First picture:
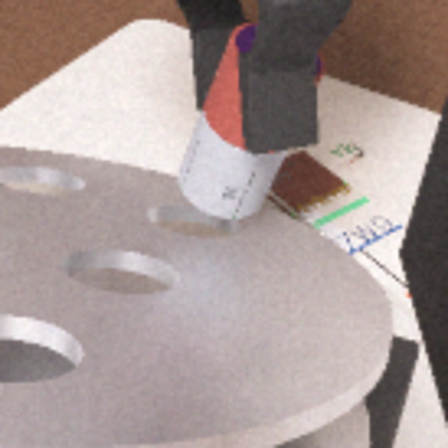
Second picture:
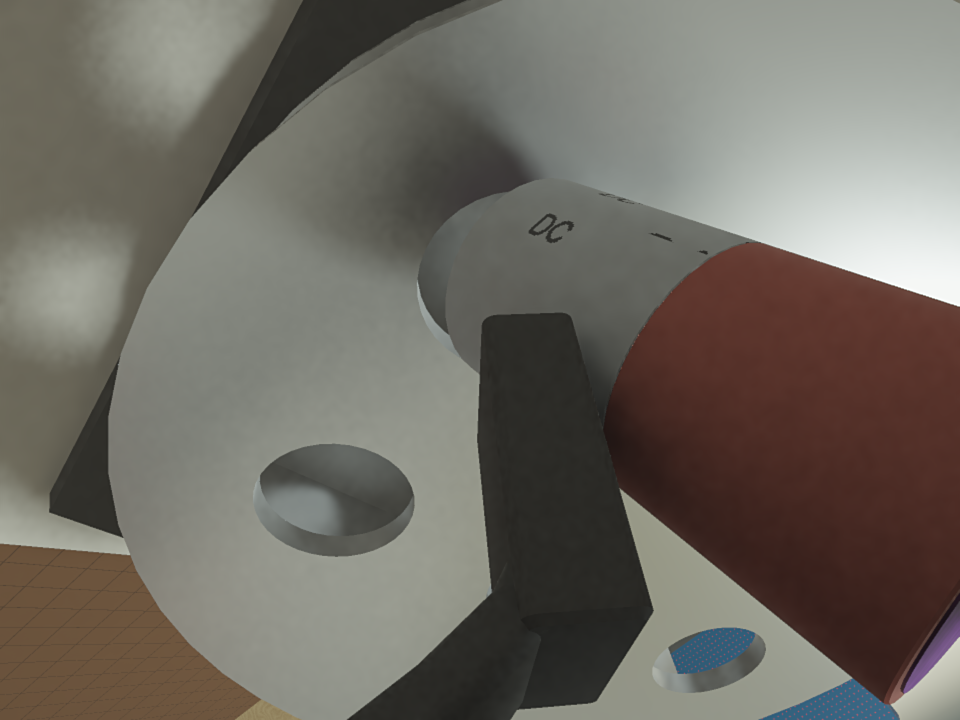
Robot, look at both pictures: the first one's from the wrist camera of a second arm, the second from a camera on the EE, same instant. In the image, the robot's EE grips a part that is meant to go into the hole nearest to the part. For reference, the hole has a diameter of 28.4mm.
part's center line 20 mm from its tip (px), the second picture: (656, 351)
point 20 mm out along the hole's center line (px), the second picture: (538, 362)
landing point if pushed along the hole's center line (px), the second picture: (520, 250)
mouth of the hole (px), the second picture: (515, 288)
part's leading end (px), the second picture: (533, 284)
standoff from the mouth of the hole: 11 mm
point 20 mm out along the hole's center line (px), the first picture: (205, 154)
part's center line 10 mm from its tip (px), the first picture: (230, 162)
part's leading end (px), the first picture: (220, 186)
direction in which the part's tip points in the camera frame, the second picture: [-0.55, -0.43, 0.71]
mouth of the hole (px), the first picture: (195, 220)

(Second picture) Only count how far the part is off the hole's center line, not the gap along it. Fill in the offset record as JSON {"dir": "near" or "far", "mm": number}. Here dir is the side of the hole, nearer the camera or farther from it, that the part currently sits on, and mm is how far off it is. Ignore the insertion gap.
{"dir": "near", "mm": 5}

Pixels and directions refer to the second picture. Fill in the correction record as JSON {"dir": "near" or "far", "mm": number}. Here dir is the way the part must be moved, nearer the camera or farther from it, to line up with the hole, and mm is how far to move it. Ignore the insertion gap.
{"dir": "far", "mm": 5}
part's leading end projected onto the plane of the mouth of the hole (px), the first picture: (214, 222)
